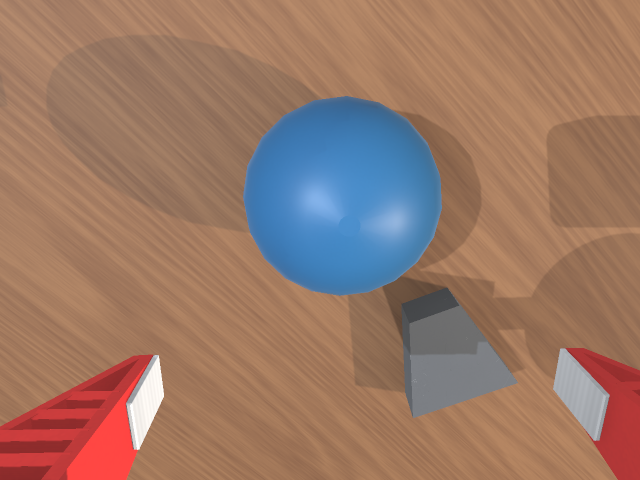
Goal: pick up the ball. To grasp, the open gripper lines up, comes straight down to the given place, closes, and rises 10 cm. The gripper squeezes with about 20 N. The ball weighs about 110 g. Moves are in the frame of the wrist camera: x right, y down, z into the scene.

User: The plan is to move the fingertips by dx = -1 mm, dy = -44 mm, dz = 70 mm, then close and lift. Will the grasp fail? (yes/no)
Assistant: no

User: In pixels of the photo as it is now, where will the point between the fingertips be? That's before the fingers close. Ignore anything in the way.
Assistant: [340, 196]

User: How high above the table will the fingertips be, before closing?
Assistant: 36 mm

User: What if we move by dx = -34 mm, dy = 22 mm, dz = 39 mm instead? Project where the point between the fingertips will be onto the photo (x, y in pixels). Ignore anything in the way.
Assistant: [235, 407]

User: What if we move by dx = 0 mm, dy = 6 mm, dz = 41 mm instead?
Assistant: [348, 354]
